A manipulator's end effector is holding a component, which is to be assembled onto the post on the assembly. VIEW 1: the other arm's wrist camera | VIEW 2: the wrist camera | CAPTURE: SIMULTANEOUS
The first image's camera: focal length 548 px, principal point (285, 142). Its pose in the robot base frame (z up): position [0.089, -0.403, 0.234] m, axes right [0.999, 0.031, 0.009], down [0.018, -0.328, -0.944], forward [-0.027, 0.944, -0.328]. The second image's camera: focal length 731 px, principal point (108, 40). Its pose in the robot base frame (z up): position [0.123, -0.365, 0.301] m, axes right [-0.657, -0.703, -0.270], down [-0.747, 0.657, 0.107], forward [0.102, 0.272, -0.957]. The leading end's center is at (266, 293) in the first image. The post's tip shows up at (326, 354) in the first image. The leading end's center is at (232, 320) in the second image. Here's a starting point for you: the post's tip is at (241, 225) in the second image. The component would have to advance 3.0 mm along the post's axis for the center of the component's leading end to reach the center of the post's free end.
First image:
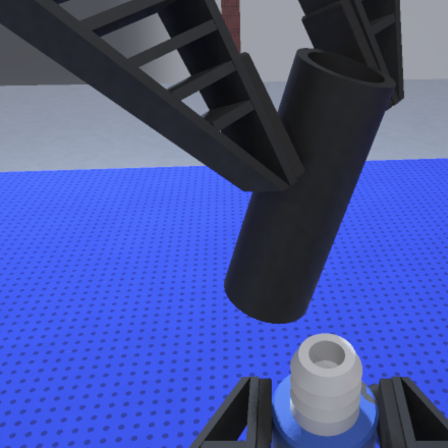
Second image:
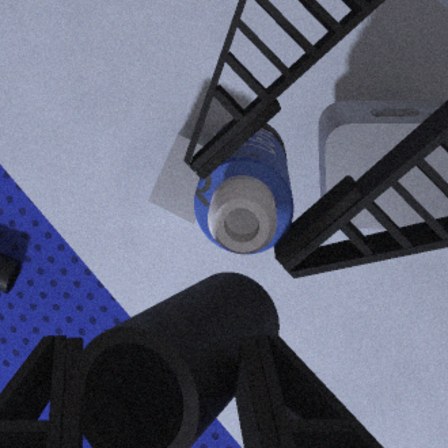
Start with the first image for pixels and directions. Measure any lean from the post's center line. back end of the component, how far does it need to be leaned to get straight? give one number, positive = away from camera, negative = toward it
-2°

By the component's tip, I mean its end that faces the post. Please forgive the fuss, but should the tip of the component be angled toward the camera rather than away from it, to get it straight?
No

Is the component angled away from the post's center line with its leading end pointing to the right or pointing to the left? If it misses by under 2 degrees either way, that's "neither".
left

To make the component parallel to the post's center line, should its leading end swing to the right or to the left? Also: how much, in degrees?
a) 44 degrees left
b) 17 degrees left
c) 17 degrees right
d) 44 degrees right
c

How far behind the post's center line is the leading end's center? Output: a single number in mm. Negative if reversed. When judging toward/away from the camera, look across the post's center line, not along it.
13
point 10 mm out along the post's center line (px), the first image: (328, 311)
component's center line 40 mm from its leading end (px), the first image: (329, 113)
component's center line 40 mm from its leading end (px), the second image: (157, 379)
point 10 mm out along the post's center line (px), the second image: (240, 242)
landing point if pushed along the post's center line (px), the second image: (233, 313)
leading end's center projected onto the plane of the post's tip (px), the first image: (266, 305)
